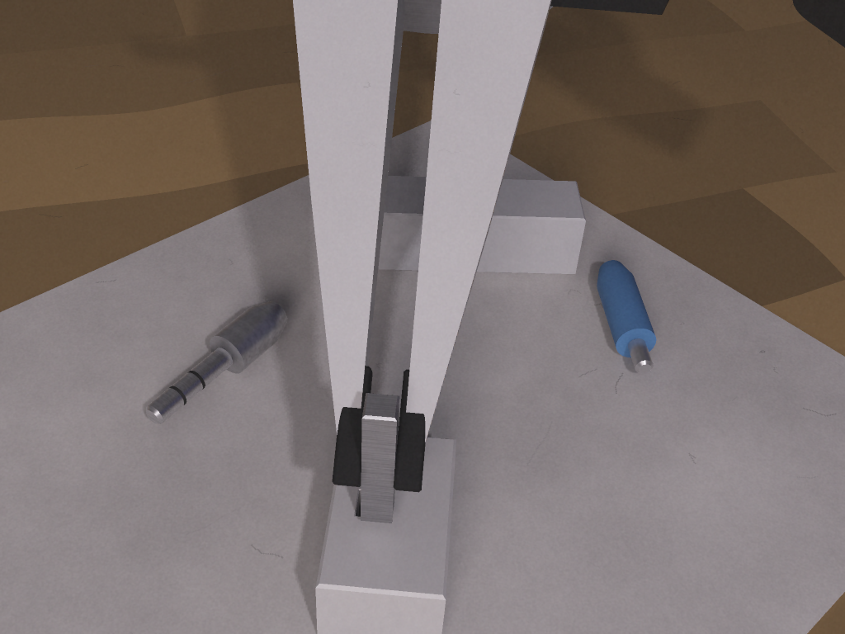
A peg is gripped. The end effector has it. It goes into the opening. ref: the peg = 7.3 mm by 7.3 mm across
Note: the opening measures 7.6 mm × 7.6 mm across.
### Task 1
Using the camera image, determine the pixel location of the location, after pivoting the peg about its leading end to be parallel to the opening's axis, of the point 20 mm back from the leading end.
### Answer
(379, 455)
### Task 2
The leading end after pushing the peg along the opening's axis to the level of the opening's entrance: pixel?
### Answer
(377, 514)
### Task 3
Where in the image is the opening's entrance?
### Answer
(373, 503)
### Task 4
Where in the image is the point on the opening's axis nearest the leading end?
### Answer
(373, 499)
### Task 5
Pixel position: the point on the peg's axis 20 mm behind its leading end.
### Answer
(379, 455)
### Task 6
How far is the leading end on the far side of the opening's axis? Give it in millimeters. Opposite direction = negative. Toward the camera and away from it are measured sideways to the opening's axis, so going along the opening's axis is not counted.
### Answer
-3
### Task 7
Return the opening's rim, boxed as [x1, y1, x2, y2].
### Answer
[355, 489, 390, 518]
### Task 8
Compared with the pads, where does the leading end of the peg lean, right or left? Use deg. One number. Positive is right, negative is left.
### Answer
0
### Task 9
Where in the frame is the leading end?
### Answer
(377, 510)
